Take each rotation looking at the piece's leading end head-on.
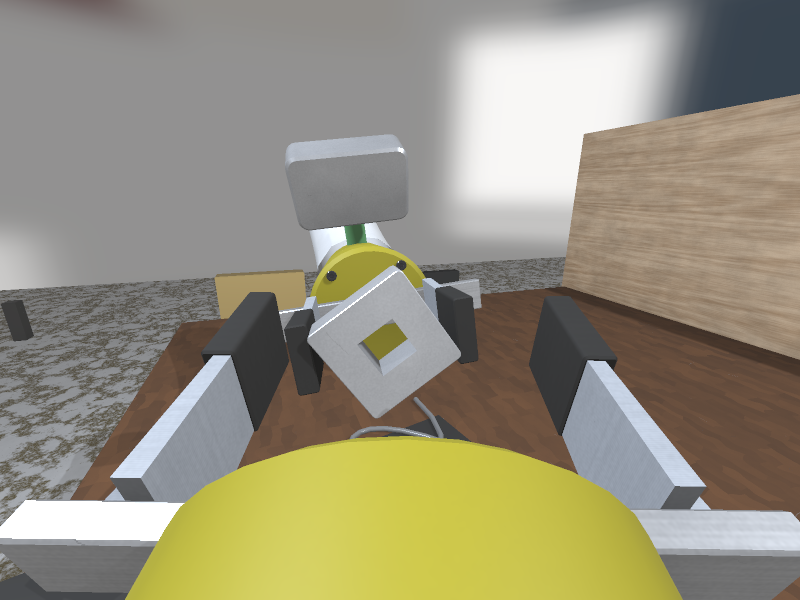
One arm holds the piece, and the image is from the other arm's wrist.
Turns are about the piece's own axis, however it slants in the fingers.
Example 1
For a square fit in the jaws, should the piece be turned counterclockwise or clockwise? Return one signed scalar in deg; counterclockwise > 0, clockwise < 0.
-28
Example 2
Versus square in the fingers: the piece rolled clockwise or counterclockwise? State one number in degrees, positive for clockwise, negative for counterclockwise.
-28
